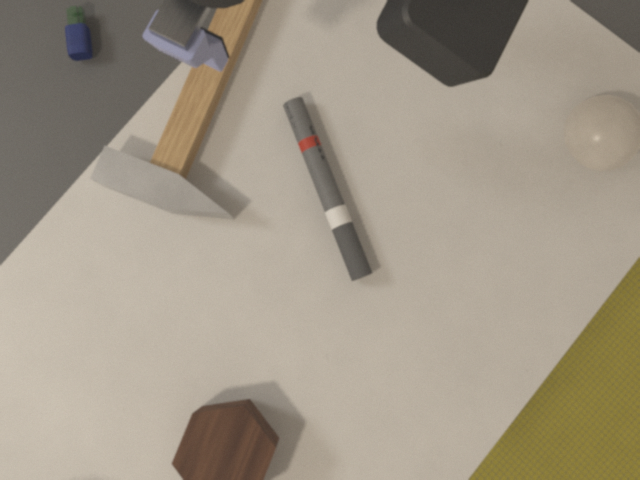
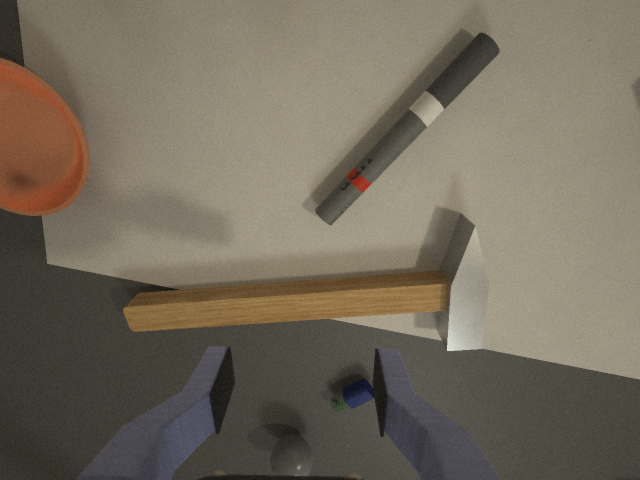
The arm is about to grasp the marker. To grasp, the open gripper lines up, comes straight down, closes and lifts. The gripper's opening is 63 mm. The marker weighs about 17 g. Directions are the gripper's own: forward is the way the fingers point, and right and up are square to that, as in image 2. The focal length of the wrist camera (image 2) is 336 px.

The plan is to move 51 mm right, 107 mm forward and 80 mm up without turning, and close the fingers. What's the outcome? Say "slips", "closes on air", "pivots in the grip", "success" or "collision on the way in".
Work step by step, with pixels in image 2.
Open fingertips: (341, 148) and (439, 149)
Their height above the table: 6 mm
Way in: clear.
The fingers overlap it by 10 mm from their tips.
Width at the pads: 37 mm
Once gripped, the pads press on it head-on.
Weight: about 17 g
Center of mass: (398, 138), 9 mm horizontally from the middle of where it's gripped
The pads can hold that.
Answer: success
